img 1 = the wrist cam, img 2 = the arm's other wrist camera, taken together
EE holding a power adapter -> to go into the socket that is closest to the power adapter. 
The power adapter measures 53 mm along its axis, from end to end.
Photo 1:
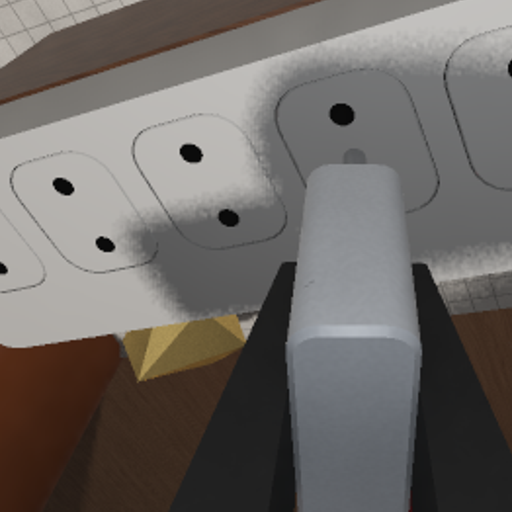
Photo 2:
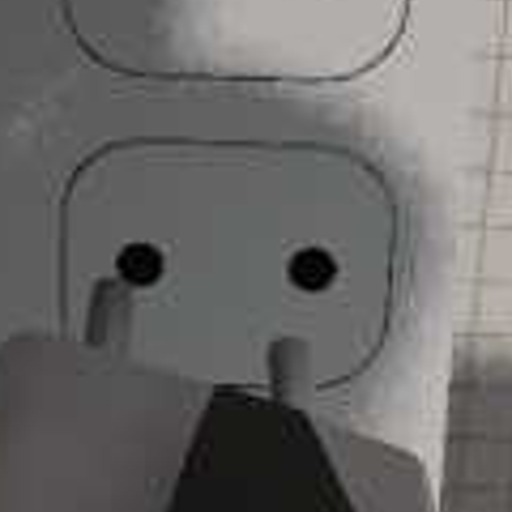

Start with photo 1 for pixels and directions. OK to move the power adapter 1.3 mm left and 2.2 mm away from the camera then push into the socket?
No. That move goes the wrong way. Swing the power adapter's rear end 7 degrees left and 4 degrees away from the camera, pivoting on its leading end. Twist it 20 degrees counterclockwise, as seen from its rear end. Move the power adapter 1.3 mm left and 2.2 mm towards the camera. Then slide it straight in.
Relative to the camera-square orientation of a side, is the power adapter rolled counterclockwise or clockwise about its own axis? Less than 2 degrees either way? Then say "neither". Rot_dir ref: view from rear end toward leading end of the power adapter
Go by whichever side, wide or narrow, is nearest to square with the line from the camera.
neither
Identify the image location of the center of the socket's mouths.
[357, 152]
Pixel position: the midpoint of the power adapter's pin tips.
[354, 198]
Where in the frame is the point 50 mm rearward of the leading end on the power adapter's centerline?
[353, 430]
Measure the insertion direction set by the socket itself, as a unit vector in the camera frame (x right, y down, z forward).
[0.15, -0.53, 0.83]
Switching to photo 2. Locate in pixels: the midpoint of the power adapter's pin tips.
[201, 321]
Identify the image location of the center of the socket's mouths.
[226, 267]
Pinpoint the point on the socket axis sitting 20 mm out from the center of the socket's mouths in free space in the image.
[227, 358]
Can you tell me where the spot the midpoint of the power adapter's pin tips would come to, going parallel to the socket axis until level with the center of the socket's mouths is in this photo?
[202, 267]
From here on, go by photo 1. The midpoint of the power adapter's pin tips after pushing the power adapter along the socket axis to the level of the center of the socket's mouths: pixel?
[362, 161]
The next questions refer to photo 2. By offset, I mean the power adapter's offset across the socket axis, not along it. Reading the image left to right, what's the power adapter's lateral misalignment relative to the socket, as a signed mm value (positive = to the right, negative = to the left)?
-2.6 mm
